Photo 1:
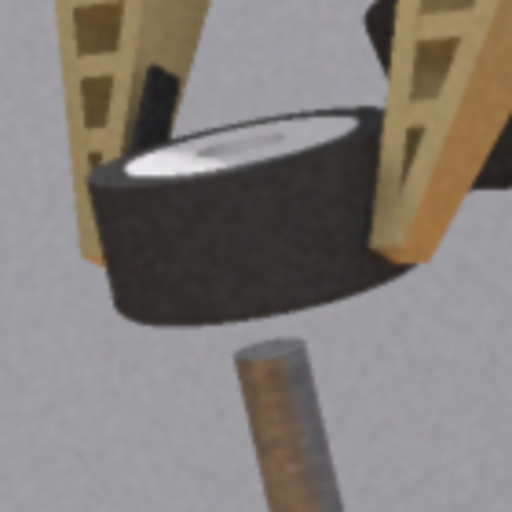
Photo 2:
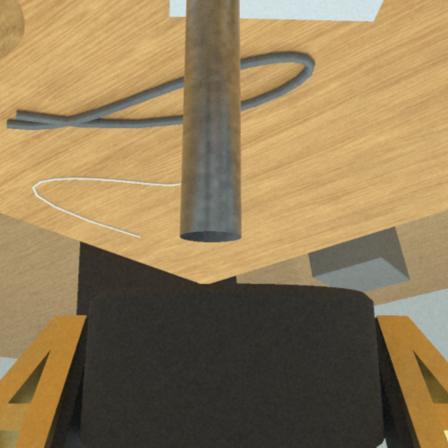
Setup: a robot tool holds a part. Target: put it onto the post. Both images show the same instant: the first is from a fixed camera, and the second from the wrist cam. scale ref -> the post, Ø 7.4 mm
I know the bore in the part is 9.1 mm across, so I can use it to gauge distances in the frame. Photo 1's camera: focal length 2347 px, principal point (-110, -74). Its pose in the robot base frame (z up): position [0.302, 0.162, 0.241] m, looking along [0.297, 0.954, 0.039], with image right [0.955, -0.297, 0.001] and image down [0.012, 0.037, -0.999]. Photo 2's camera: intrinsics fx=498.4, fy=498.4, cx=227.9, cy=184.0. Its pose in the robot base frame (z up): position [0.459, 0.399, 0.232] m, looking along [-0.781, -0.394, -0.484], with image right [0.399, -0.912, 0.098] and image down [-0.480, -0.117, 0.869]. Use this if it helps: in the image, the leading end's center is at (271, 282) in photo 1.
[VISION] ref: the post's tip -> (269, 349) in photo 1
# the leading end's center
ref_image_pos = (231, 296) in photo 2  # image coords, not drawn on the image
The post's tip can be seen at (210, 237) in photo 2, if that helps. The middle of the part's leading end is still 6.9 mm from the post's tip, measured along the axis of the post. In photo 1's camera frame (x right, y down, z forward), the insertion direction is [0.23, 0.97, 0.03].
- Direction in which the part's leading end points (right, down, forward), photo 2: [0.00, -0.96, 0.29]
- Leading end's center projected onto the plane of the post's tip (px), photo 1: (286, 350)
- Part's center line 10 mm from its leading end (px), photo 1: (249, 185)
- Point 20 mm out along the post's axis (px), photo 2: (208, 420)
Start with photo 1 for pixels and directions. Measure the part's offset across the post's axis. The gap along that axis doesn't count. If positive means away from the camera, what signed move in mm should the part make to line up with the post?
+1.8 mm
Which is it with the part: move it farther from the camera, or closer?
Move it farther from the camera, 1.8 mm.
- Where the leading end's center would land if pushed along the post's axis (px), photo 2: (231, 237)
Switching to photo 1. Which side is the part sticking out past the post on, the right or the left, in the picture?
right
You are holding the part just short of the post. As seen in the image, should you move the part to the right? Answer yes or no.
No
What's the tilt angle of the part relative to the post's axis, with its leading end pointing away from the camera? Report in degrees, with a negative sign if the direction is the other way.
-0.3
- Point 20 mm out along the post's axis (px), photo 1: (224, 155)
